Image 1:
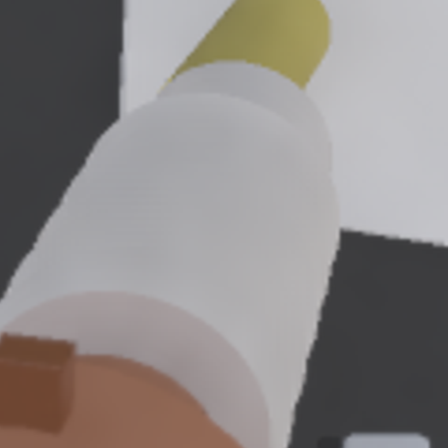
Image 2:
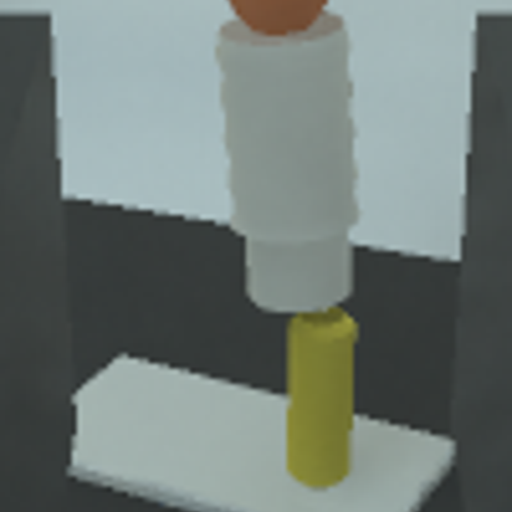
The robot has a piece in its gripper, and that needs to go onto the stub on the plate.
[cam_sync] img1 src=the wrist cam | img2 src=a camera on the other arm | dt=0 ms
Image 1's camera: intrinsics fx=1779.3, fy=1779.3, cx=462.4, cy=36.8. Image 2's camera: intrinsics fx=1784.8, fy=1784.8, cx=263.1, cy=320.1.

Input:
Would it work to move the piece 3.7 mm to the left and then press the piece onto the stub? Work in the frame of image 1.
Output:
No. Tilt the piece's rear end 5 degrees to the left, pivoting on its leading end. Then make that move, and push it straight on.

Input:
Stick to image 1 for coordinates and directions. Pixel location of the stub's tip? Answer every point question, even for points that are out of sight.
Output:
[203, 134]

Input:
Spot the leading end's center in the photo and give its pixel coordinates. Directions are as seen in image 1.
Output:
[236, 151]

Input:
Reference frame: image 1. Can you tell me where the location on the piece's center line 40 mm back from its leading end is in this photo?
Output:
[131, 398]

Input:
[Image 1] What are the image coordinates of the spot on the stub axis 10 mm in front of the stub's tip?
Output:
[171, 179]

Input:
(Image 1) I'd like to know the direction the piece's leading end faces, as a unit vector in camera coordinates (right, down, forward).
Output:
[0.04, -0.32, 0.94]

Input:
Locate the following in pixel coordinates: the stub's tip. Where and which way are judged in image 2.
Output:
[322, 314]

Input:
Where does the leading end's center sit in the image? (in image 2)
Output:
[300, 292]

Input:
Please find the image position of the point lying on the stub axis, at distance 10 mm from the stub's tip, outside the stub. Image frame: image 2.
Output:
[323, 258]

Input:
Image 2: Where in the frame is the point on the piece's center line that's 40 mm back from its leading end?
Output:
[283, 50]

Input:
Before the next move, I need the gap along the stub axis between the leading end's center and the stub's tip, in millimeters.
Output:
3.3 mm

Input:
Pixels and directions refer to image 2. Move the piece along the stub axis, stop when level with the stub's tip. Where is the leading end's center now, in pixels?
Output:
[300, 310]

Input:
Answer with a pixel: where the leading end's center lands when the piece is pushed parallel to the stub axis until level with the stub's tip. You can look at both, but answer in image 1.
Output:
[245, 137]

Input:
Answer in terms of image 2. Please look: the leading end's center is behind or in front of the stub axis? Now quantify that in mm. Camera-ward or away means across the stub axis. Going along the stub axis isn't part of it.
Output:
behind, 1.3 mm

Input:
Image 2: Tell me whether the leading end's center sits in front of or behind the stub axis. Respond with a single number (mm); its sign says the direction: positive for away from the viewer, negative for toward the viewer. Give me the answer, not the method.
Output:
1.3

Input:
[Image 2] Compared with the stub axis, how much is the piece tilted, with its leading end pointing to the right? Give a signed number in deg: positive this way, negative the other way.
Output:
4

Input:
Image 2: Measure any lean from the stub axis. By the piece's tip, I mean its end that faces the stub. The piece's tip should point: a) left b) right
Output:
a
